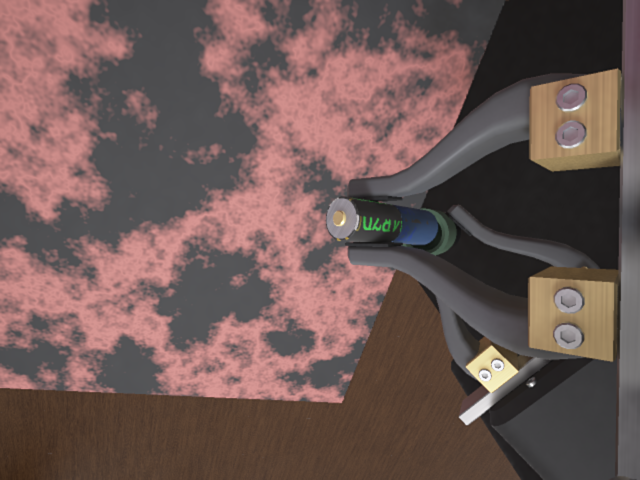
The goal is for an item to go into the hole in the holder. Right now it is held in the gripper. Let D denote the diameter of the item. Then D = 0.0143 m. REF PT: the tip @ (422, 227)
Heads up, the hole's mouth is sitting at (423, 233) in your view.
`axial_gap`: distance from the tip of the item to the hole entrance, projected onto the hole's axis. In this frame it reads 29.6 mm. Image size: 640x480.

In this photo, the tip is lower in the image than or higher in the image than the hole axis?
Higher
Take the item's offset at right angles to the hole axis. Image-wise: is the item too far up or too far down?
Too far up
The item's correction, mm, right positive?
-6 mm
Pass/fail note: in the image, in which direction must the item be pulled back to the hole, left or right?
Left
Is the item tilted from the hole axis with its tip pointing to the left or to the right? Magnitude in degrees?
Right, 18°
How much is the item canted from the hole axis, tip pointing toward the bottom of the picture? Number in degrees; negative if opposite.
4
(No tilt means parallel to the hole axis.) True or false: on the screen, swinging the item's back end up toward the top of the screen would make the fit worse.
True
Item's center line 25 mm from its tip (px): (386, 223)
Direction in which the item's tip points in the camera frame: [0.71, 0.03, 0.71]
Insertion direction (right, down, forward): [0.46, -0.04, 0.89]
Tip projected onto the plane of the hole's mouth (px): (436, 226)
